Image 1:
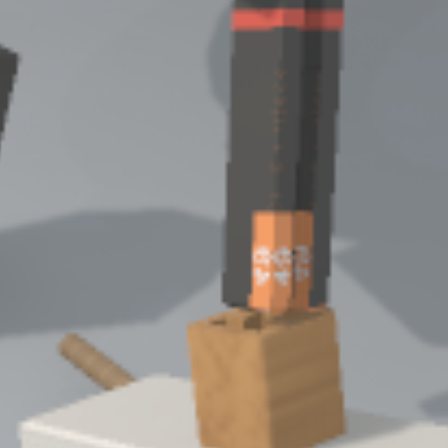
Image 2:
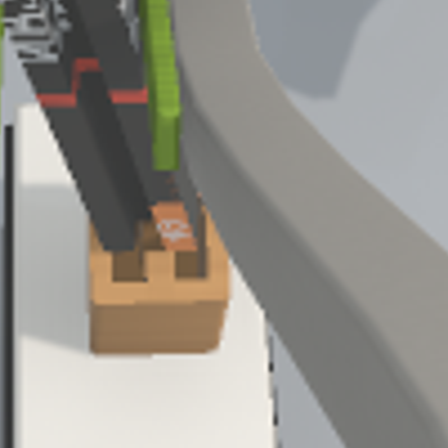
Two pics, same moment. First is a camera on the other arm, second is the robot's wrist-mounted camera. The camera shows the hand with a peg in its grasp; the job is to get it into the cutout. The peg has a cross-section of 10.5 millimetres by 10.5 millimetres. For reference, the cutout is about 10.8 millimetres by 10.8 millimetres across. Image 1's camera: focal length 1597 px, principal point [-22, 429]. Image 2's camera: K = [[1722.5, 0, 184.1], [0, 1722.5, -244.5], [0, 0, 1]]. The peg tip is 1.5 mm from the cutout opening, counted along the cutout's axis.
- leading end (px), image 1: [274, 308]
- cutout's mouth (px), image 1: [259, 317]
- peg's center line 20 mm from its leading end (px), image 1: [280, 164]
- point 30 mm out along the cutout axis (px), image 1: [238, 105]
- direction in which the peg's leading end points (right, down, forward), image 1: [-0.01, 0.98, 0.19]
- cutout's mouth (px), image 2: [158, 234]
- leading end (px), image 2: [153, 208]
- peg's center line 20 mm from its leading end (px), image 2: [126, 133]
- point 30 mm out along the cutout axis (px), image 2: [172, 120]
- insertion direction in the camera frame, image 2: [-0.06, 0.60, 0.80]
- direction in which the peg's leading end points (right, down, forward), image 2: [0.13, 0.60, 0.79]
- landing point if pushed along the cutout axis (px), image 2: [152, 213]
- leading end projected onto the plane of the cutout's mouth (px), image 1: [275, 318]
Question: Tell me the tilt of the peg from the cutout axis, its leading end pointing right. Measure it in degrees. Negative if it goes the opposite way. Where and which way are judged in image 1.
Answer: -8.2
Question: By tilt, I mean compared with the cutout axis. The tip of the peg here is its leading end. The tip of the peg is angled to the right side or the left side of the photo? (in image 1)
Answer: It is angled to the left side.
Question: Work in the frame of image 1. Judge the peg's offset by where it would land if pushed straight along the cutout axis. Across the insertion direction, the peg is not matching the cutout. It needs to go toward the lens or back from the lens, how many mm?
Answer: Back from the lens, 1 mm.
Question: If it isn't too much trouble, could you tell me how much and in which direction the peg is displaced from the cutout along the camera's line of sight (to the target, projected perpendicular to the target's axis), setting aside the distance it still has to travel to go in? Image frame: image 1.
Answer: 1 mm toward the camera
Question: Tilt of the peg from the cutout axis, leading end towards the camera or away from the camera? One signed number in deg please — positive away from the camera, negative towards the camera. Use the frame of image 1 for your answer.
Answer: -6.6
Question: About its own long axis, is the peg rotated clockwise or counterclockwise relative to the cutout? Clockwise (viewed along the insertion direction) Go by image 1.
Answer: clockwise
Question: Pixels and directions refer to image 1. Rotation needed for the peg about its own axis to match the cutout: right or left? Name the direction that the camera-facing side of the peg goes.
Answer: right
